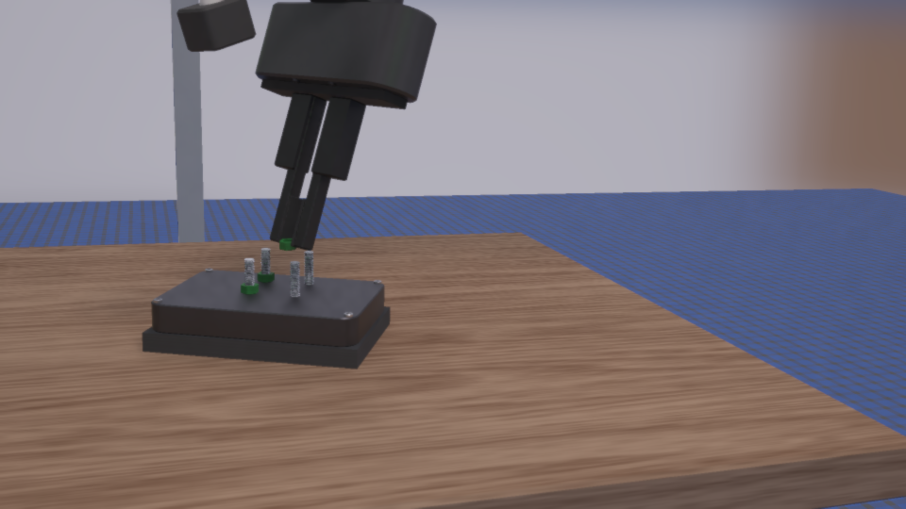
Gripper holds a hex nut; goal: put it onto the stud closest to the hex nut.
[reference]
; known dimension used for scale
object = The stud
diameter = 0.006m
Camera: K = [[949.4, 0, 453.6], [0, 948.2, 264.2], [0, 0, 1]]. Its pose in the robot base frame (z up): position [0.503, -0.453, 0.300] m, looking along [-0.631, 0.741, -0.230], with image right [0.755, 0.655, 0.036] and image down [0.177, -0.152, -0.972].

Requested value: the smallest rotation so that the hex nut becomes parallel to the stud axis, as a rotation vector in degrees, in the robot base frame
[-3, -1, 0]

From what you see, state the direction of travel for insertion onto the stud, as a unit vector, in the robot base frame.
[0.00, 0.00, -1.00]

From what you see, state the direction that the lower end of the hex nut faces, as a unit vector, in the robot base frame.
[-0.02, 0.05, -1.00]

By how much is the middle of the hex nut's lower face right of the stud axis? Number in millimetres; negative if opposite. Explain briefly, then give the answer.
Lower end at [288, 248], stud at [294, 262]
Gap along the axis ≈ 8.9 mm
Pushed straight on, it lands at [288, 263]
Its miss has a component of 6.1 px left
Scale that way ≈ 1.66 px/mm
Offset = 6.1 / 1.66 = 3.7 mm
=> -3.7

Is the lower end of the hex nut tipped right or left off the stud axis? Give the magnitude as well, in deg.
2 degrees right

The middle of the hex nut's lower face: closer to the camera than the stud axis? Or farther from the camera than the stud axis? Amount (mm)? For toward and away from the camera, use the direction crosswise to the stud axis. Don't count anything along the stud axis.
Unclear from this view: somewhere between 7.0 mm closer and 5.0 mm farther. A closer look or another angle would help.

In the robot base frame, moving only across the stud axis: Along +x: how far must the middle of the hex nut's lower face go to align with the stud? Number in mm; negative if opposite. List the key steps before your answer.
Move right ≈ 3.7 mm, along [0.64, 0.77, 0.00]
Move farther from the camera ≈ 2.2 mm, along [-0.77, 0.64, 0.00]
x: 3.7 × 0.64 + 2.2 × -0.77 = 0.7 mm
=> +0.7

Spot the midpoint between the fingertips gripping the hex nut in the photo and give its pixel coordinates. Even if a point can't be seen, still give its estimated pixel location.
[290, 245]

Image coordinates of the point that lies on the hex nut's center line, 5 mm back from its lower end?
[288, 240]

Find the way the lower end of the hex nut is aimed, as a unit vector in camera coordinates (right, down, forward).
[-0.01, 0.96, 0.28]

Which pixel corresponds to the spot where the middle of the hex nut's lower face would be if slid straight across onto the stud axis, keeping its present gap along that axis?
[294, 248]

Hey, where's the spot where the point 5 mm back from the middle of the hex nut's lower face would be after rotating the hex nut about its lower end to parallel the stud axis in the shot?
[288, 240]
